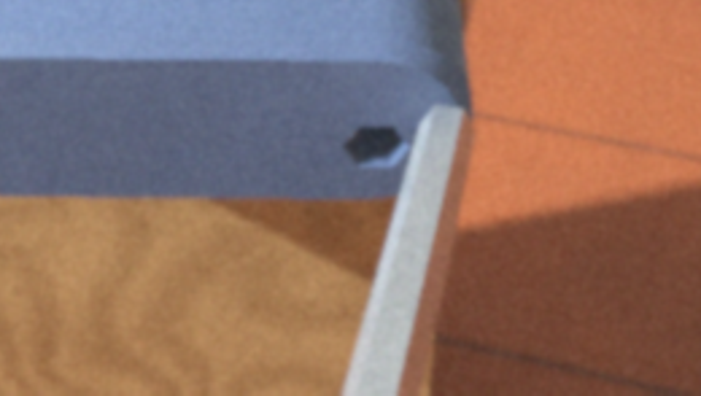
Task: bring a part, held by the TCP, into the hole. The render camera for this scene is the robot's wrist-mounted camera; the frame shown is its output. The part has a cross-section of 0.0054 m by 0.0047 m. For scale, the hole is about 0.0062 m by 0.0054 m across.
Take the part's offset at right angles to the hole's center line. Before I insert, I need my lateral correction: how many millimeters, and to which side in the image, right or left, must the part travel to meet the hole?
7.1 mm, left
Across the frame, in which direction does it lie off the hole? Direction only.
right
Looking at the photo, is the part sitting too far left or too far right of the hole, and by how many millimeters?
Too far right, 7.1 mm
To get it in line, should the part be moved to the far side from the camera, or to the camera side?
To the far side from the camera, 3.1 mm.
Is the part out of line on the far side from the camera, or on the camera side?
On the camera side, 3.1 mm.
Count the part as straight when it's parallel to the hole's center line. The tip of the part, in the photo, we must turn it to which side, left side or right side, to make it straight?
left
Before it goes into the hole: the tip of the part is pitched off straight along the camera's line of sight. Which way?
Away from the lens
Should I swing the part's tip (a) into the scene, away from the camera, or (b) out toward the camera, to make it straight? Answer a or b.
b
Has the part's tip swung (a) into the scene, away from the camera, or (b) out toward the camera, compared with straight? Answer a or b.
a
